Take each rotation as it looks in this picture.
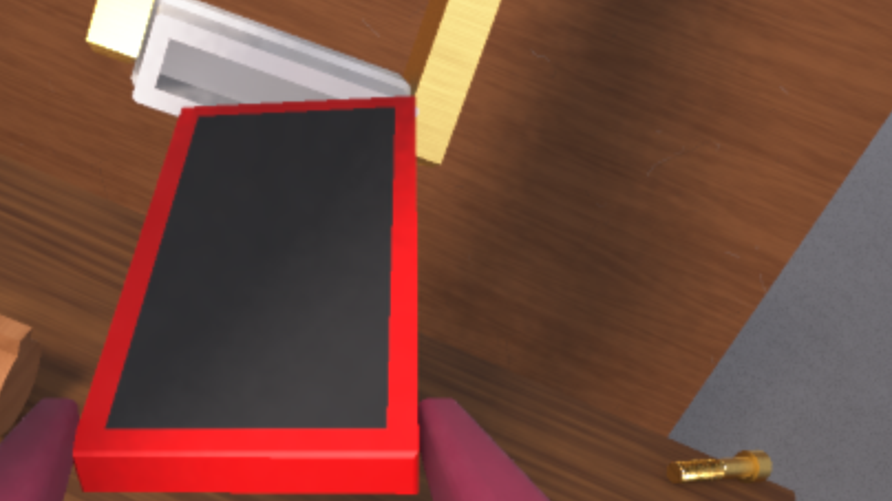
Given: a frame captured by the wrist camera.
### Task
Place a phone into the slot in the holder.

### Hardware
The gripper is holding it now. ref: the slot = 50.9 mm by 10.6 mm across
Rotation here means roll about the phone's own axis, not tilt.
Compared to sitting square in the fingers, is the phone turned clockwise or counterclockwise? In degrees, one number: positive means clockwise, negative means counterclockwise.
-6.2
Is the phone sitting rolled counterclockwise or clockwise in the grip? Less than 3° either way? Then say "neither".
Counterclockwise
